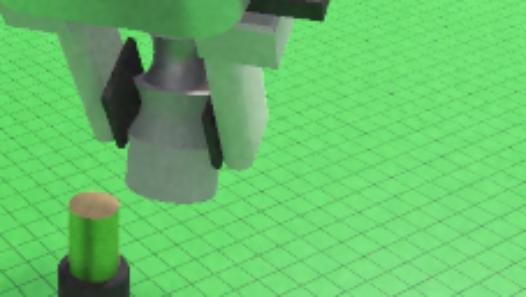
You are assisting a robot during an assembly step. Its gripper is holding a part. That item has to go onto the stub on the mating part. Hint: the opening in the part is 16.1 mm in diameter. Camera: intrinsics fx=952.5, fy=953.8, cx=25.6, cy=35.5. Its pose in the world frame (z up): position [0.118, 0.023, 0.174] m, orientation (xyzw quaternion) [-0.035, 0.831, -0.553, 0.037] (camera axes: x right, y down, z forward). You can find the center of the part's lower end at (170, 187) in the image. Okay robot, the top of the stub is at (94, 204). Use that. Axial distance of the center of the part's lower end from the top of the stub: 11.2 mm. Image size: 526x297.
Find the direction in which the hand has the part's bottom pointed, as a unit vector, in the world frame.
[0.06, 0.20, -0.98]
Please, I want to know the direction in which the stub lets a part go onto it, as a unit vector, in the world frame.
[0.00, 0.00, -1.00]
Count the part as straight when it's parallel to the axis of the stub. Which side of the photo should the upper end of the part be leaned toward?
The left.
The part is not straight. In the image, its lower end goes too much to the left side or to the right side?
left
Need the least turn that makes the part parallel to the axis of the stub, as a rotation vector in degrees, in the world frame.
[-11, 4, 0]
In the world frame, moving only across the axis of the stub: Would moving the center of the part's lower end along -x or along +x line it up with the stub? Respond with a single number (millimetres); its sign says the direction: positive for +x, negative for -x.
+22
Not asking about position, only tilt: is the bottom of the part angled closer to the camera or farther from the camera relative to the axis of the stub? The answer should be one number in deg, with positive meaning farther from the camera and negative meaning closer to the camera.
-11
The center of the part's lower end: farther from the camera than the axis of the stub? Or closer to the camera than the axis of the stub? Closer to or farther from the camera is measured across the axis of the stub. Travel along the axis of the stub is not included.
Closer
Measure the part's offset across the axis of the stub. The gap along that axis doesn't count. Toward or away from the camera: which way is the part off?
Toward the camera
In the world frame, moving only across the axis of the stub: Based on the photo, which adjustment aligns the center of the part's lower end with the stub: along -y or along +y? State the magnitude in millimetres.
7 mm -y
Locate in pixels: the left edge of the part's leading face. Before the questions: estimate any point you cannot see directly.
(125, 182)
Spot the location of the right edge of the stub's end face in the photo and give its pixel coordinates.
(119, 205)
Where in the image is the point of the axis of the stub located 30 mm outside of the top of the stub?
(94, 114)
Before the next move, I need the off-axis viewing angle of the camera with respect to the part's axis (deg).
70
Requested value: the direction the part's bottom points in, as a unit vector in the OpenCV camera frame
[-0.06, 0.98, 0.20]
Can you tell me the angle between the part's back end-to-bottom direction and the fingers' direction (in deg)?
41
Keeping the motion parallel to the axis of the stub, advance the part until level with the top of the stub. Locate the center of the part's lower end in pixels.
(169, 220)
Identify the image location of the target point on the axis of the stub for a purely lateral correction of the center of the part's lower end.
(94, 171)
